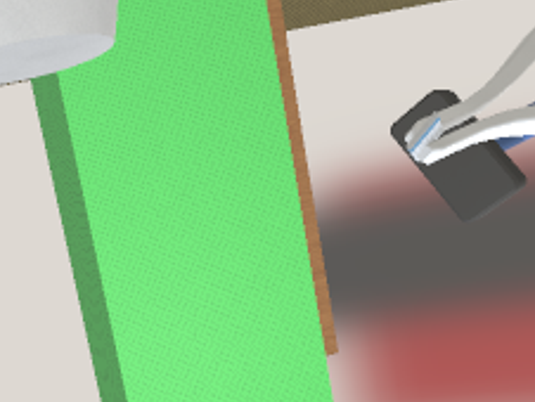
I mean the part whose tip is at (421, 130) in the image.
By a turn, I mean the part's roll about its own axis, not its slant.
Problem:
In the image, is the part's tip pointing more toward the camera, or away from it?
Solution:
Toward
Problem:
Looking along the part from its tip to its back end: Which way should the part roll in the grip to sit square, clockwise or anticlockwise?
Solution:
Clockwise
